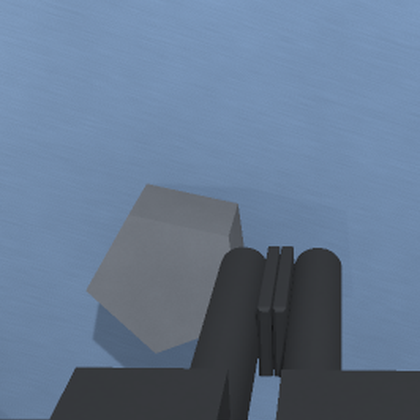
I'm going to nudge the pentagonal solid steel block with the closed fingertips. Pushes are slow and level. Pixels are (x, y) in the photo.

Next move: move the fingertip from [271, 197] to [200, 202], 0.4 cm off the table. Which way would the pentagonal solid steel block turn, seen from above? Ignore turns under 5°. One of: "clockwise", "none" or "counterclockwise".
counterclockwise
